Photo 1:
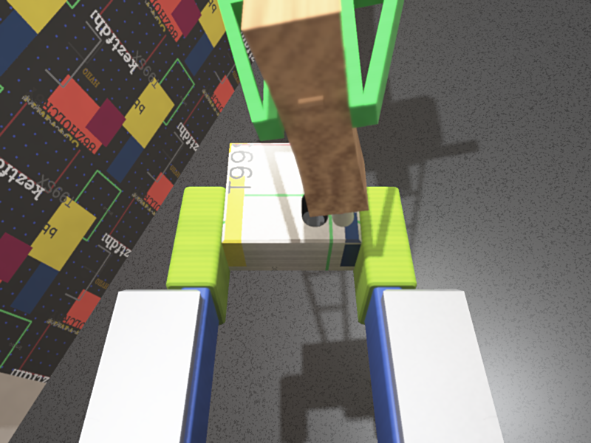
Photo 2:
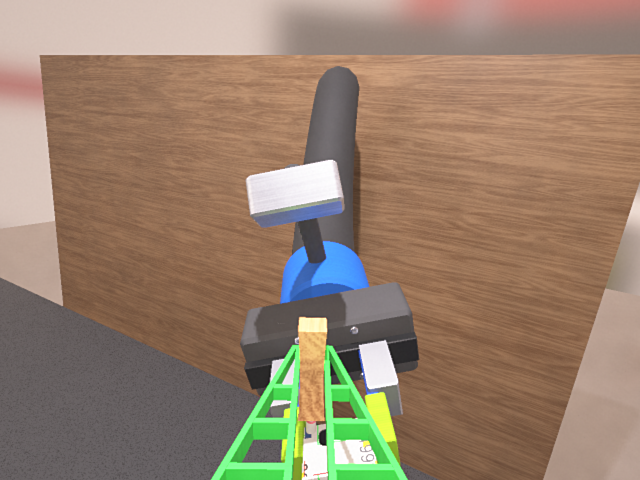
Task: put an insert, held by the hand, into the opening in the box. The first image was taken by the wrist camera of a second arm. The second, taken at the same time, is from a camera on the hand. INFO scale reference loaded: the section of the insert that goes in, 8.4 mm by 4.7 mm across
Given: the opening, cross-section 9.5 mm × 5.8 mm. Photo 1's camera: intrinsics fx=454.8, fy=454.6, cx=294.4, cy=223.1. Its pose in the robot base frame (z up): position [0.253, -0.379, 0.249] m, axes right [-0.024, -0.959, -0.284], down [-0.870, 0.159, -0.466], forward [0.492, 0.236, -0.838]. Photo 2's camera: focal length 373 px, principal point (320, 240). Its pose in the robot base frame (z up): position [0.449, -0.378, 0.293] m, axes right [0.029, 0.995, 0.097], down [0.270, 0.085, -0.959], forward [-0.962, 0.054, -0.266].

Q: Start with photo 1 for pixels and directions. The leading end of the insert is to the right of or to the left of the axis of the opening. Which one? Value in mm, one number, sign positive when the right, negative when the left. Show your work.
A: Tip at (342, 211), opening at (314, 208)
Gap along the axis ≈ 3.8 mm
Pushed straight in, it lands at (341, 219)
Its miss has a component of 27.9 px to the right
Scale that way ≈ 4.36 px/mm
Offset = 27.9 / 4.36 = 6.4 mm
=> 6.4

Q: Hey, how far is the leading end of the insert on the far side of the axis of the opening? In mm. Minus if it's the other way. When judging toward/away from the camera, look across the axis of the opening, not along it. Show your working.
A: Photo 1: tip at (342, 211), opening at (314, 208)
Photo 2: tip at (311, 427), opening at (325, 437)
Let g be the gap along the axis, d the offset away from photo 1's camera, and s the offset to the right in photo 1
s ≈ 6.4 mm
In photo 1 it looks -0.1 mm out along the axis: 0.52 g + 0.85 d - 0.05 s = -0.1
In photo 2 it looks 5.5 mm out along the axis: 0.73 g - 0.65 d + 0.21 s = 5.5
Solving: g = 3.8 mm, d = -2.1 mm
=> -2.1

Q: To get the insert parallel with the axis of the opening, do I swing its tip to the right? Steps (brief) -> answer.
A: Tip at (342, 211)
50 mm back along its center line: (295, 12)
If it were straight, that would be at (381, 5)
The difference has a component of 84.2 px to the left
At about 7.9 px/mm, that's 84.2 / 7.9 = 10.7 mm
Its rear end leans asin(10.7 / 50) = 12° that way, so its tip points to the right
=> No

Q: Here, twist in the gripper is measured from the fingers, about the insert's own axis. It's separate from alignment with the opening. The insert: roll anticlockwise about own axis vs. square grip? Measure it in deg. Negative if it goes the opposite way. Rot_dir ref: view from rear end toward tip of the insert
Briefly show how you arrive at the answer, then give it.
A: Across its tip, its midline runs from (332, 212) to (352, 210)
Square in the fingers, that would run from (332, 212) to (352, 210)
So it's rolled about 0°
=> 0
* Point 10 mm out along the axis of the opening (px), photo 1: (316, 183)
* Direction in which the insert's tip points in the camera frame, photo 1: [0.21, 0.48, 0.85]
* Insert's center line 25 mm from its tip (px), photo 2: (311, 381)
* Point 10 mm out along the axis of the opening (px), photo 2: (321, 419)
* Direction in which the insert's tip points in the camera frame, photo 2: [-0.02, 0.96, 0.28]
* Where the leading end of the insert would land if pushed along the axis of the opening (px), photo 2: (312, 434)

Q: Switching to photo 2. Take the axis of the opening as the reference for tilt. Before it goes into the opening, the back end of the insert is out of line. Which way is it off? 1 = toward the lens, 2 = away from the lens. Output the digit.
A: 1
